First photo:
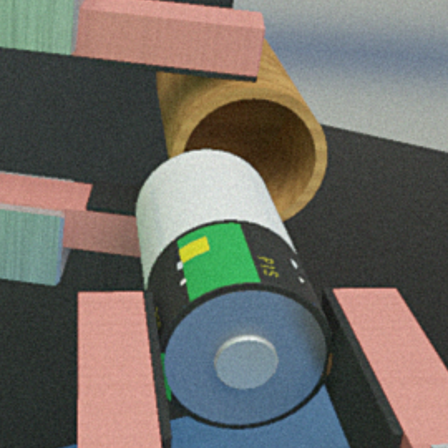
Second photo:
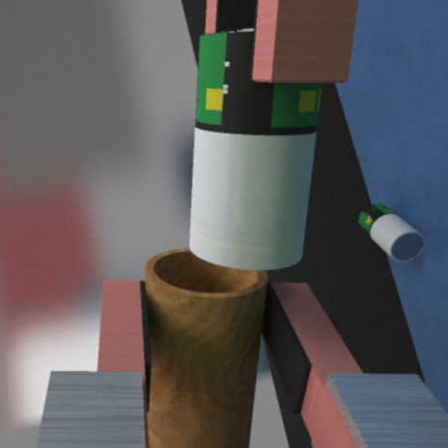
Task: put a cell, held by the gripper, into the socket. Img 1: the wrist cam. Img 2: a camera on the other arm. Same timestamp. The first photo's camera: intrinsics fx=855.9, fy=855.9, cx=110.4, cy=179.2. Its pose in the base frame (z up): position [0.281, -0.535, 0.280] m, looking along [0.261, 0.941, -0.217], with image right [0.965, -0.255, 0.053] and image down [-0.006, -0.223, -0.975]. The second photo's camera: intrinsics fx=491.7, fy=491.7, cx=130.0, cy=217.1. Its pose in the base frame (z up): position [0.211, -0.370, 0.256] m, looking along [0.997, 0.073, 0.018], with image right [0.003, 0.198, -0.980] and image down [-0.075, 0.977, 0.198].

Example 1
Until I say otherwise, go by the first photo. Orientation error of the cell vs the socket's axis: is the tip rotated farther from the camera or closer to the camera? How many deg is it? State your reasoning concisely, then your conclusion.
If it were straight, the cell would be seen about 27° from end-on
It's seen about 28° from end-on
Its rear end leans 28 - 27 = 1° farther from the camera, so its tip points closer to the camera
So: closer, 1°
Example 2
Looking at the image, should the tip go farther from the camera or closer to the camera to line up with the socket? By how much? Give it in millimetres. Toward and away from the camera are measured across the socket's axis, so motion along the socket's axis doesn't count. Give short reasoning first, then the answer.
The first photo: tip at (202, 210), socket at (248, 161)
The second photo: tip at (244, 250), socket at (205, 269)
Let g be the gap along the axis, d the offset away from the first photo's camera, and s the offset to the right in the first photo
s ≈ -14.7 mm
In the first photo it looks 7.4 mm out along the axis: 0.42 g + 0.9 d + 0.07 s = 7.4
In the second photo it looks 6.8 mm out along the axis: 0.92 g + 0.22 d + 0.33 s = 6.8
Solving: g = 11.7 mm, d = 3.9 mm
So: closer, 3.9 mm
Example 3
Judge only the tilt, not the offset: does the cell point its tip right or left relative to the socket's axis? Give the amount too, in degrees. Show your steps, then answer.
Tip at (202, 210)
50 mm back along its center line: (235, 326)
If it were straight, that would be at (228, 325)
The difference has a component of 6.6 px right
At about 5.15 px/mm, that's 6.6 / 5.15 = 1.3 mm
Its rear end leans asin(1.3 / 50) = 1° that way, so its tip points left
So: left, 1°
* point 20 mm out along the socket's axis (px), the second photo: (209, 212)
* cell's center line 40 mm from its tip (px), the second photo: (255, 115)
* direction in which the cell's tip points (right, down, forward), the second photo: [-0.01, 0.96, 0.28]
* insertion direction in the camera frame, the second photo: [-0.01, 0.95, 0.31]
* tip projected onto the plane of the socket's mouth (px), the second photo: (241, 285)
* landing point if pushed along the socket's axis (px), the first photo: (197, 190)
